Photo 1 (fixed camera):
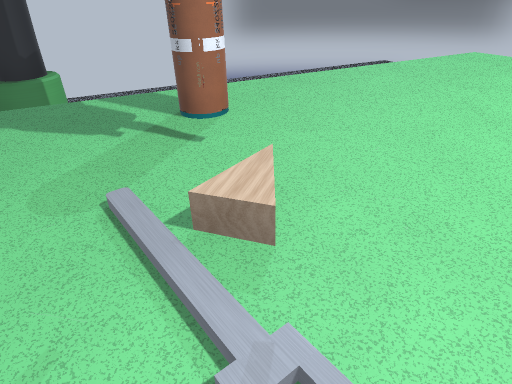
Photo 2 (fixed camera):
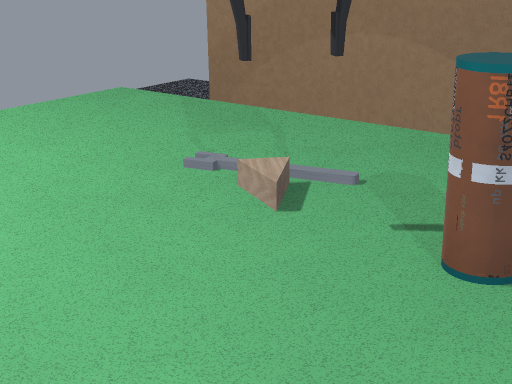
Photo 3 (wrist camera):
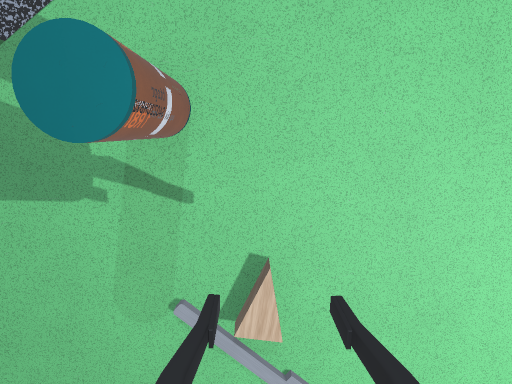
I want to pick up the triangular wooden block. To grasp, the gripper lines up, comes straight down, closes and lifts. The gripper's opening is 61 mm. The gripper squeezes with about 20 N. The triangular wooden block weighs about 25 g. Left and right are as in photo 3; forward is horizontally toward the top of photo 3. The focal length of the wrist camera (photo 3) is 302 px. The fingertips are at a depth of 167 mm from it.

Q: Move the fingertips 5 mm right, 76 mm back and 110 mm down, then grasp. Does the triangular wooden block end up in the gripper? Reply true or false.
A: true

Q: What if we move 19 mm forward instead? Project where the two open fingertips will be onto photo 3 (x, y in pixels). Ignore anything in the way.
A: (219, 270) and (331, 272)

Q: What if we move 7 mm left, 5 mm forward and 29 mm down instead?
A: (213, 269) and (307, 271)

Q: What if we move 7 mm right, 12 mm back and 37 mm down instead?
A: (236, 288) and (326, 289)

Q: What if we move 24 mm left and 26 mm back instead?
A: (179, 345) and (286, 346)

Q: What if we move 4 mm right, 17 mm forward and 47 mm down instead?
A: (232, 242) and (319, 243)

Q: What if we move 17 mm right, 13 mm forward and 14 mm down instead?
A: (249, 268) and (352, 269)

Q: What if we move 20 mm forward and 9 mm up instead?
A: (217, 276) and (336, 278)
